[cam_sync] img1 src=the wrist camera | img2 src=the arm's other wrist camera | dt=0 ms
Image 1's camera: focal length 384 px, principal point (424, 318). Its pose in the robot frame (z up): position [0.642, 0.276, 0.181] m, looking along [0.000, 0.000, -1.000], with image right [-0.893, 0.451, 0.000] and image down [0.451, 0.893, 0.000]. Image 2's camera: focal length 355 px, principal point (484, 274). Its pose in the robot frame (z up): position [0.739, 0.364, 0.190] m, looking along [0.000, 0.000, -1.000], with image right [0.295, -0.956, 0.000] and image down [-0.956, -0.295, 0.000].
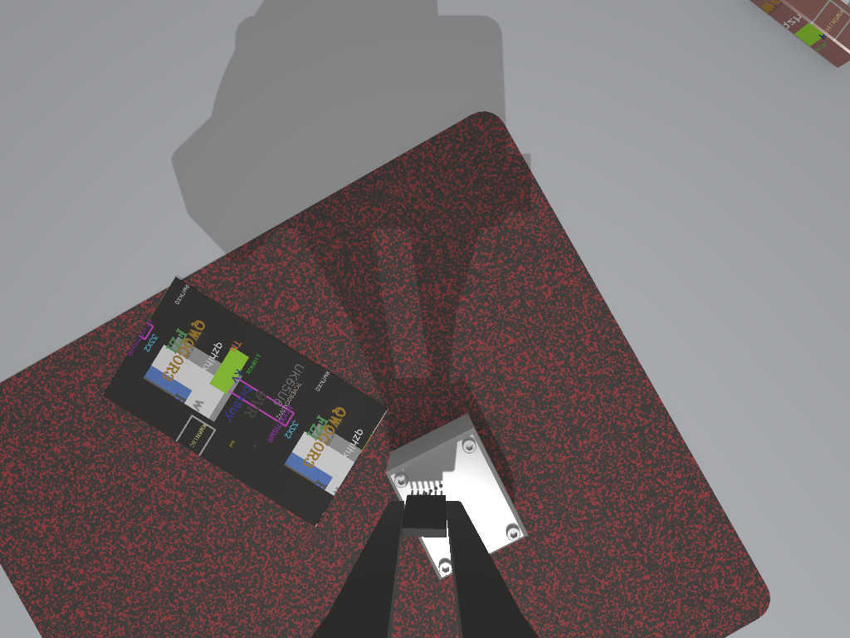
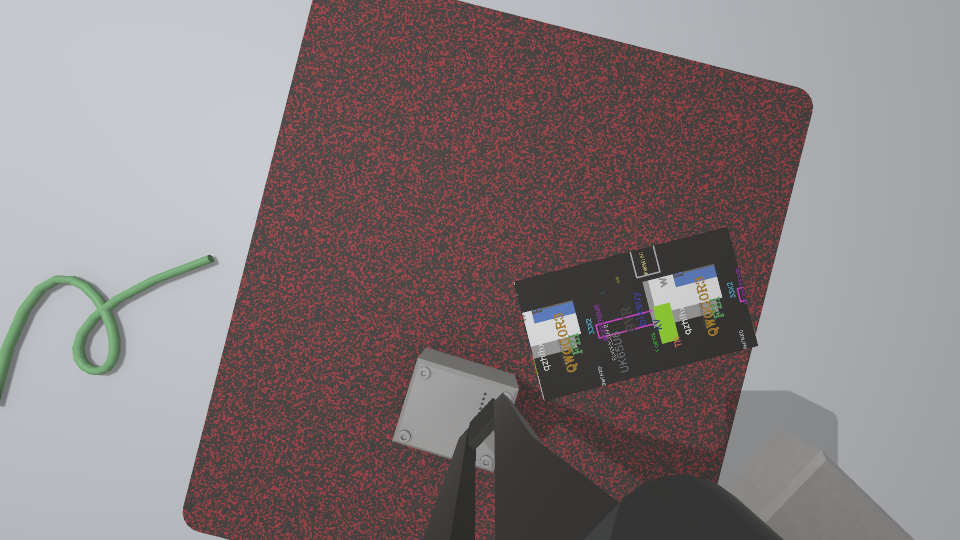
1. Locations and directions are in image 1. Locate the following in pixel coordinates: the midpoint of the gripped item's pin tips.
(426, 491)
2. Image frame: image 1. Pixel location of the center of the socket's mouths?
(428, 492)
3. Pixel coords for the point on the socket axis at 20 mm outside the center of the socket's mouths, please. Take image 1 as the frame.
(428, 515)
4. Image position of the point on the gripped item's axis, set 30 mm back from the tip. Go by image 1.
(424, 530)
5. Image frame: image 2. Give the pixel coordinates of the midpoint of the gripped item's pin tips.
(483, 408)
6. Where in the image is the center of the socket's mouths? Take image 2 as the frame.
(481, 406)
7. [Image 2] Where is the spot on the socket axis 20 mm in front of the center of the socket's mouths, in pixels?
(481, 423)
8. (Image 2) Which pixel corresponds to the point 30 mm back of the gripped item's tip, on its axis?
(484, 432)
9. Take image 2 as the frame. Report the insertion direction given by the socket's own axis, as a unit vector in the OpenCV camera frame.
[0.00, 0.00, 1.00]
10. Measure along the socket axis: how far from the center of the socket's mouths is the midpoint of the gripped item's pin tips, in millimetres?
1 mm
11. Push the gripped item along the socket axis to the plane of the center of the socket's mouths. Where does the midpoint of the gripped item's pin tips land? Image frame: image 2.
(483, 407)
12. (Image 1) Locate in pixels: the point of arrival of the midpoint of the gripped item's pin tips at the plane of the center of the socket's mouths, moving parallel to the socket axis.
(426, 490)
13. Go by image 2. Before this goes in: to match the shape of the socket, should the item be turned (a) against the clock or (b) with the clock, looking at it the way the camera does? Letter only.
a
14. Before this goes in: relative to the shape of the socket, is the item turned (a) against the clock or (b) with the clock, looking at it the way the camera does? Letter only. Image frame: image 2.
b
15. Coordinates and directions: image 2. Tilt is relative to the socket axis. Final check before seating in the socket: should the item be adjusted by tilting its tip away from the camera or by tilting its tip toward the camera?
It should be adjusted by tilting its tip 2° toward the camera.
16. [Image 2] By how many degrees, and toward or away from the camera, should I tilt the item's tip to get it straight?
2 degrees, toward the camera.
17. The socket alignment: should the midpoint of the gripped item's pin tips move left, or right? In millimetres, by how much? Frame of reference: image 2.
Left, 1 mm
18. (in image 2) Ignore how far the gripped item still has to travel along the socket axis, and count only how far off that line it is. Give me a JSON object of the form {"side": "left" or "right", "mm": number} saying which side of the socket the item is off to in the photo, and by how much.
{"side": "right", "mm": 1}
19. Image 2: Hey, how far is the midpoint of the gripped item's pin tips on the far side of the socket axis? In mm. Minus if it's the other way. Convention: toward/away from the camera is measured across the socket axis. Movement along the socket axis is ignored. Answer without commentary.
0
